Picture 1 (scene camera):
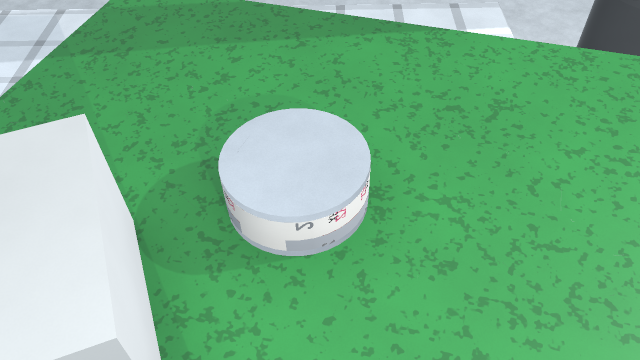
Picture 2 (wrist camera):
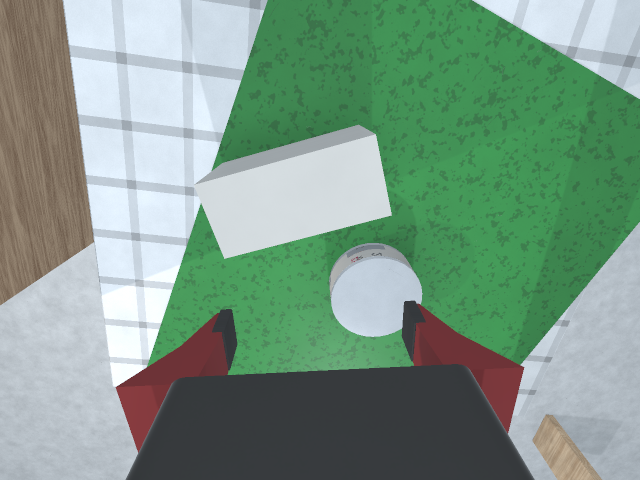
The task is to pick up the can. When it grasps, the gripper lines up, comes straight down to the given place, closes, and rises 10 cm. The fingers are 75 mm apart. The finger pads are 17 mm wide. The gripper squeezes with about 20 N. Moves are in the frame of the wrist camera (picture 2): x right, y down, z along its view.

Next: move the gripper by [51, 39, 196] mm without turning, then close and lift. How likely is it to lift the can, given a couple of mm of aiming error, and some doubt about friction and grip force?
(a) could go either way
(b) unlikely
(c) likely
a
